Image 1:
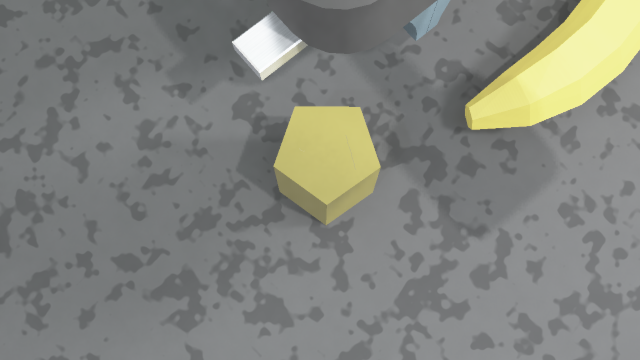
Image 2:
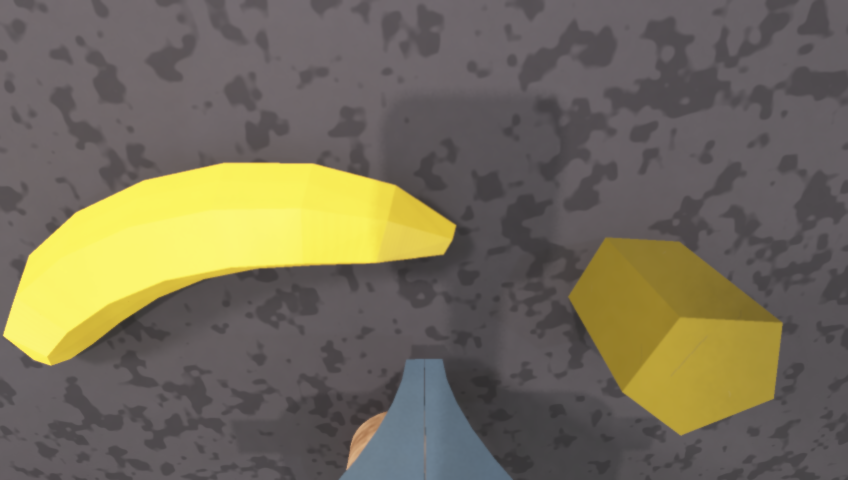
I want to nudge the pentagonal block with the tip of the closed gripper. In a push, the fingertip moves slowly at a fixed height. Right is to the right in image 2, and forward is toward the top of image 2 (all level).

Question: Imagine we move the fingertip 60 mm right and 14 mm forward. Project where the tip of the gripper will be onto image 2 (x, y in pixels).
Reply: (642, 332)

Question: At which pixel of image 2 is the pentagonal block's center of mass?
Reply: (661, 322)

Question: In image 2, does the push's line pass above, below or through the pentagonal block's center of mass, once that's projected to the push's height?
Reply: Below it

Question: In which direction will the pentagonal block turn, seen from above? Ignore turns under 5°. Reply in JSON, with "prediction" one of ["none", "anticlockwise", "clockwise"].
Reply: {"prediction": "anticlockwise"}
